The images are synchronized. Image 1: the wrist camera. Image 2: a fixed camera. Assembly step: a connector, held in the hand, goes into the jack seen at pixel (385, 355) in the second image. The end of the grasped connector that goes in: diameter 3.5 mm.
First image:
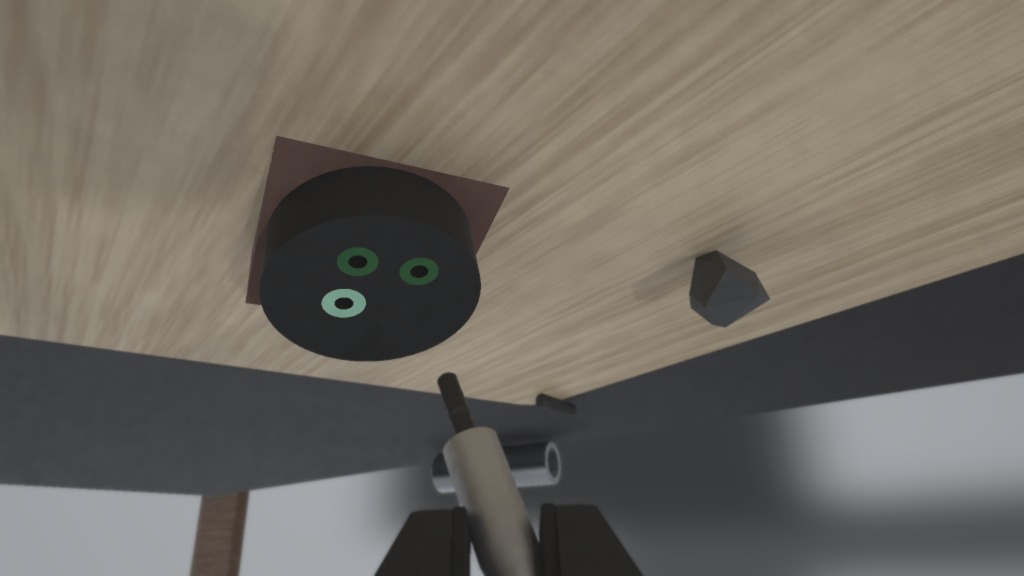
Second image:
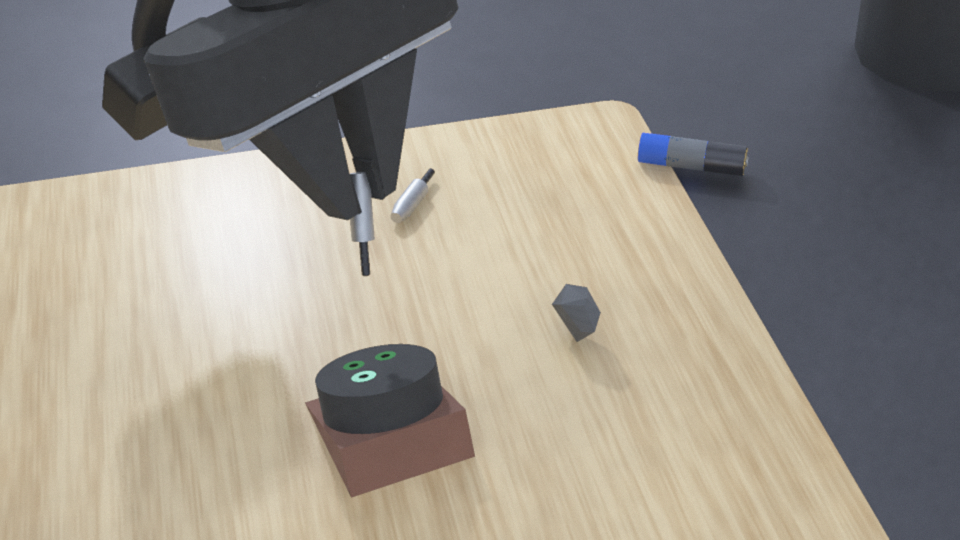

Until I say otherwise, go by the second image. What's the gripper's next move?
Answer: Swing the connector's rear end 6° left and 8° towards the camera, pivoting on its leading end. Move the connector 1.2 mm right and 6.2 mm towards the camera. Then guide it straight in.
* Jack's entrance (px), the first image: (419, 271)
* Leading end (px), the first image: (446, 376)
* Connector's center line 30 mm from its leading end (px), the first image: (503, 538)
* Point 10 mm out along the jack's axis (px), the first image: (423, 307)
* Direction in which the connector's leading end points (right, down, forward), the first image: [-0.34, -0.67, 0.66]
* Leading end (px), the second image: (366, 275)
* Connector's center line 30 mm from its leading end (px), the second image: (359, 198)
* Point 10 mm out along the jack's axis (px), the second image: (380, 332)
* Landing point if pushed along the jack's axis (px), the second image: (381, 350)
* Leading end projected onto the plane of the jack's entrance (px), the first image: (429, 250)
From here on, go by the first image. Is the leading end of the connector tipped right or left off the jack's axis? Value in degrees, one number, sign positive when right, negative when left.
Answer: -10
